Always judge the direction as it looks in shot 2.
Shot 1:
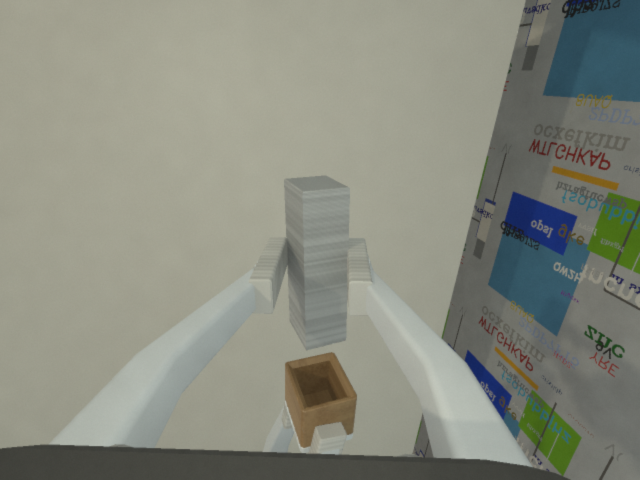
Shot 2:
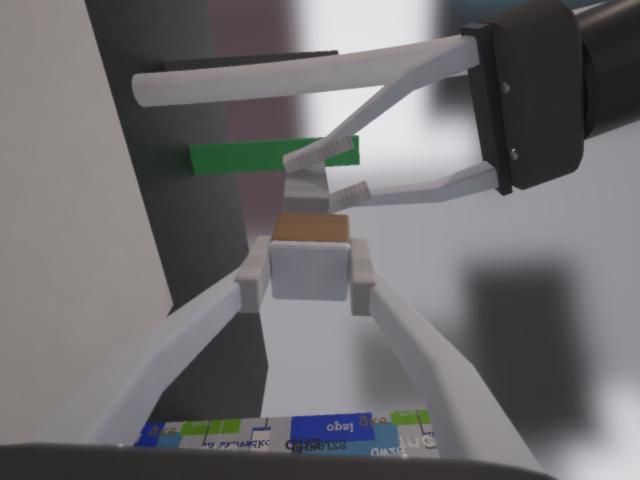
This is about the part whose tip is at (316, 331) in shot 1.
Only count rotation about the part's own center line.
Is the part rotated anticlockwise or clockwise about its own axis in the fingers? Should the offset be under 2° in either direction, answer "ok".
clockwise
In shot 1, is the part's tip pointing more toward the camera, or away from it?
away
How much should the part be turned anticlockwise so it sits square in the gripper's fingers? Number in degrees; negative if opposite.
+24
